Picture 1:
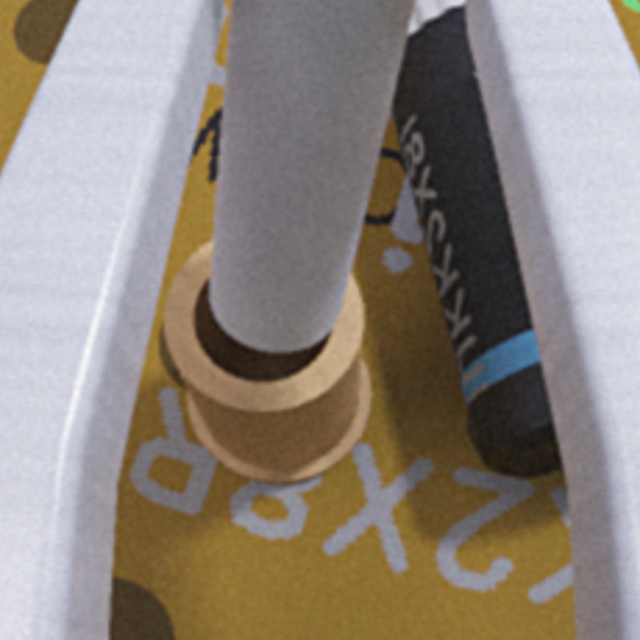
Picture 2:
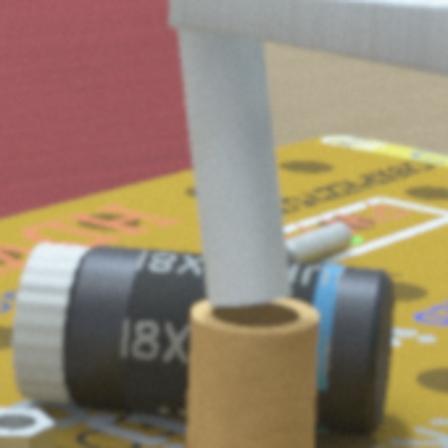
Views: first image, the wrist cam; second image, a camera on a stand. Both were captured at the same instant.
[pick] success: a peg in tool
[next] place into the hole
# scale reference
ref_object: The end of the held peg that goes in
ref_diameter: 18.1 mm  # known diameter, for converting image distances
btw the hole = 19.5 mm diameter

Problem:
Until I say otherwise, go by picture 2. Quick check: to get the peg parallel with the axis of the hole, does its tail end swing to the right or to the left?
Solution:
Right

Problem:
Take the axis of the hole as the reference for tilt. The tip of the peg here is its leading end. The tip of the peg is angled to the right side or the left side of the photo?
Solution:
It is angled to the right side.

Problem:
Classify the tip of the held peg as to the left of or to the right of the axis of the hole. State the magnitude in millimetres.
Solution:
1.4 mm left

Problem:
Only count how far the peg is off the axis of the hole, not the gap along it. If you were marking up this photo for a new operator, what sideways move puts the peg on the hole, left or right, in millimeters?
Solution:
Right, 1.4 mm

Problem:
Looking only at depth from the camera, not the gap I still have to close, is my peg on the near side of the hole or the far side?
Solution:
It's on the far side.

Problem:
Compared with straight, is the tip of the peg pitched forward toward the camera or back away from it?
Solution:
The tip is pitched forward toward the camera.
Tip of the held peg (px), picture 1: [276, 295]
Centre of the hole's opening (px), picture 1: [263, 316]
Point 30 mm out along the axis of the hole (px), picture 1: [245, 225]
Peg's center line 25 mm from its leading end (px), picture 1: [293, 182]
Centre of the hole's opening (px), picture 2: [255, 313]
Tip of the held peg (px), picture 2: [250, 299]
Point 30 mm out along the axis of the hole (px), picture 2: [261, 179]
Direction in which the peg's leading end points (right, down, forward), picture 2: [0.11, 0.99, 0.01]
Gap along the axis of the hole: 2.4 mm
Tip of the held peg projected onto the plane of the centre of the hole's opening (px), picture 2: [249, 310]
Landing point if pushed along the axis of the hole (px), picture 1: [277, 302]
